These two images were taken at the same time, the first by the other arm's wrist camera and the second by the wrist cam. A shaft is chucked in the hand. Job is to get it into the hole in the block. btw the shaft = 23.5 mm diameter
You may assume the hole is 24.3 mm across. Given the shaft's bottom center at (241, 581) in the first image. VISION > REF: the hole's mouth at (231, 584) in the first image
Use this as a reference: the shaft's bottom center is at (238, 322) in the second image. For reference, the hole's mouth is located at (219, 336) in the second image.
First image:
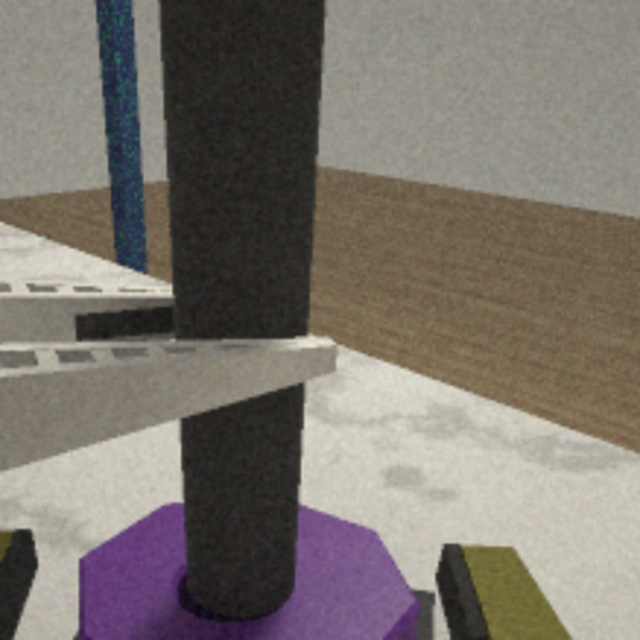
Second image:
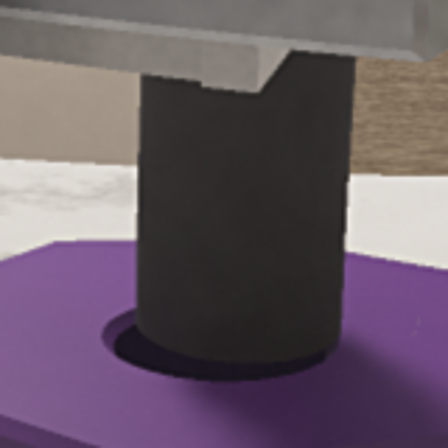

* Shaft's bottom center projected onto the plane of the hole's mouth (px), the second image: (238, 334)
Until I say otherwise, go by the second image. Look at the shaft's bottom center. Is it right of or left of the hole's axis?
Right
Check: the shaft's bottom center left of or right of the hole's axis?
Right
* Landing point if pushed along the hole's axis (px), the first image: (241, 586)
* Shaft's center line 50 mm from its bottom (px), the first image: (241, 364)
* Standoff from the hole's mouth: 1.5 mm
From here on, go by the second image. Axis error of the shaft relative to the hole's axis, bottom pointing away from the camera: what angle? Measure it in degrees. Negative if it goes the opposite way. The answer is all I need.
+2
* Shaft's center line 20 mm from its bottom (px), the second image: (244, 154)
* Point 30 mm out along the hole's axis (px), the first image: (232, 462)
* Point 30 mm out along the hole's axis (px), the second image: (222, 78)
